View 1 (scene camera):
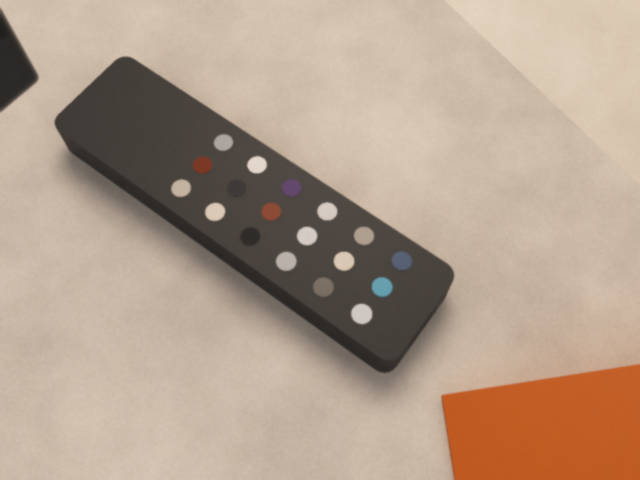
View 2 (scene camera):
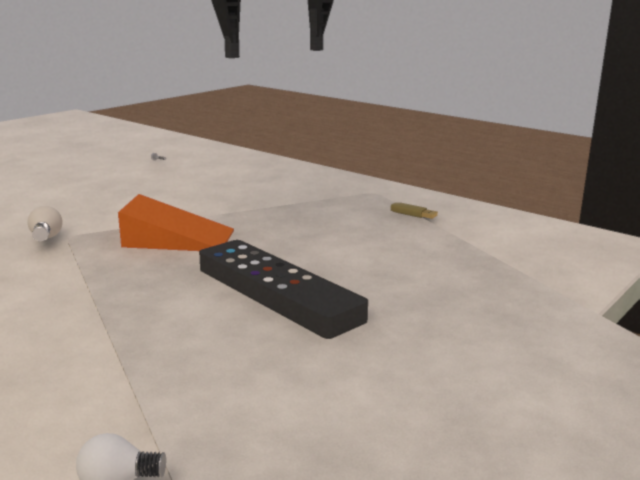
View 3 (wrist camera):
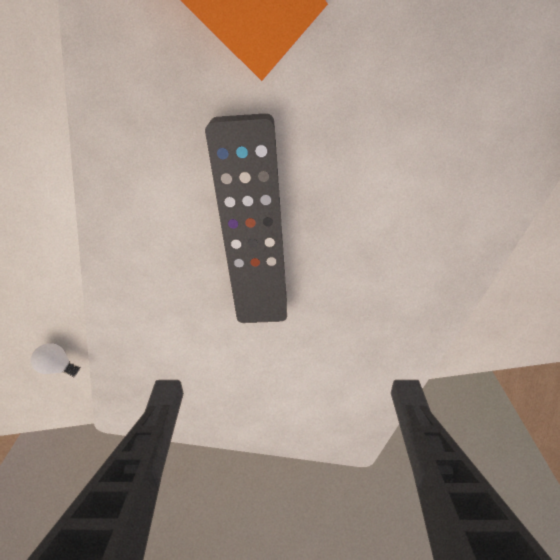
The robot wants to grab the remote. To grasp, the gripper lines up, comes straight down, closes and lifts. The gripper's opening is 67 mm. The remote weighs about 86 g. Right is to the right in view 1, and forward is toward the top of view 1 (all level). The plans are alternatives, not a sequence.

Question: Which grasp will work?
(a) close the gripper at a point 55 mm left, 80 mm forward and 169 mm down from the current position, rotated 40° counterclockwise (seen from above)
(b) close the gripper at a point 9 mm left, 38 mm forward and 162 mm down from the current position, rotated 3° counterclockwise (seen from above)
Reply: (b)

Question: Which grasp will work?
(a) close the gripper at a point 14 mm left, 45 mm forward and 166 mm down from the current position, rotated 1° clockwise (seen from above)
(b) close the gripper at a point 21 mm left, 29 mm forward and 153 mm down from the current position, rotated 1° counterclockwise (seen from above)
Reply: (a)

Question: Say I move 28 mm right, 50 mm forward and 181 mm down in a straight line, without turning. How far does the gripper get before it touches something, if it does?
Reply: About 165 mm
